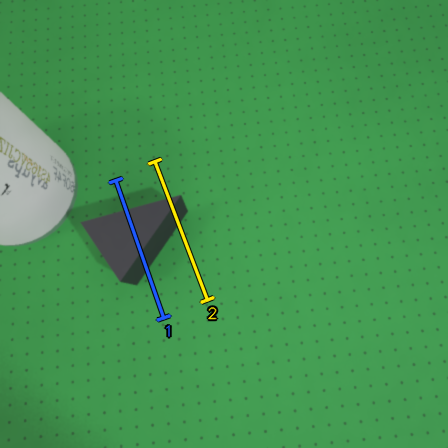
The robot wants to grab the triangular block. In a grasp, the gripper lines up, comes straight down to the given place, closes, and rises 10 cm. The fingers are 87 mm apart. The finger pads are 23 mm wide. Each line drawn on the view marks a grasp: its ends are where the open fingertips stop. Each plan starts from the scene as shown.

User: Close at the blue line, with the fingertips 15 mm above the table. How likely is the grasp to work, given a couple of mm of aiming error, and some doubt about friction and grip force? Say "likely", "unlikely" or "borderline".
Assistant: likely

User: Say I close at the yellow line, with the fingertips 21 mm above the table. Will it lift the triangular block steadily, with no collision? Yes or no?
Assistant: Yes

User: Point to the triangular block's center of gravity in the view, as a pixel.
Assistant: [135, 238]
